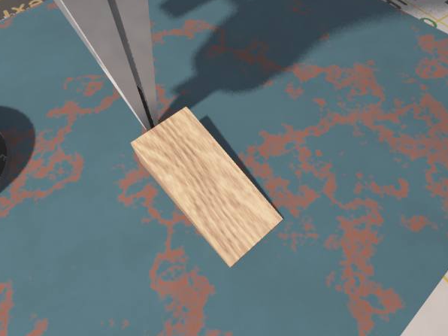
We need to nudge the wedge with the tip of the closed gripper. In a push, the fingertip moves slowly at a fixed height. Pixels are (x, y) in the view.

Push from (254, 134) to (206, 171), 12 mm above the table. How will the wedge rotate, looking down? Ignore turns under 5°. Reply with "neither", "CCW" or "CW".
CW
